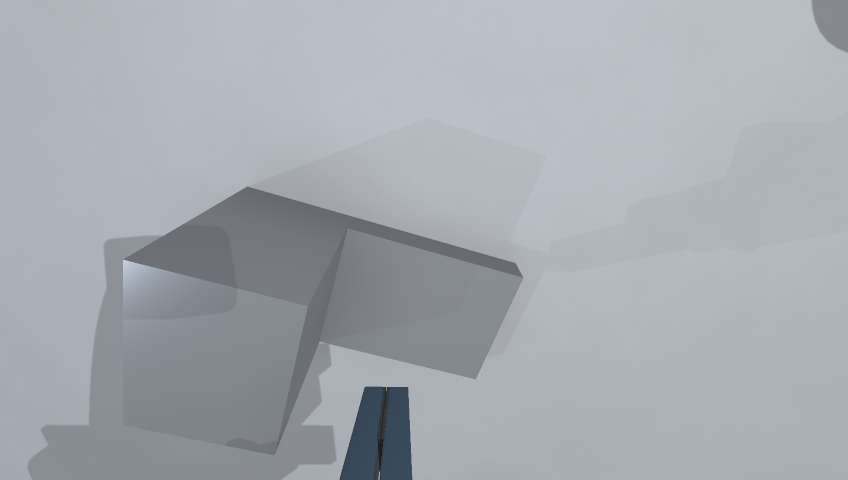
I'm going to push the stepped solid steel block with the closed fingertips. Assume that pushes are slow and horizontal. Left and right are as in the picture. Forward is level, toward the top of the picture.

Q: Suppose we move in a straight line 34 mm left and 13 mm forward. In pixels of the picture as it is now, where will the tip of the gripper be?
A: (268, 370)

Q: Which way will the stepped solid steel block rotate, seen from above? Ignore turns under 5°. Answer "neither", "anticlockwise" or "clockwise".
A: neither
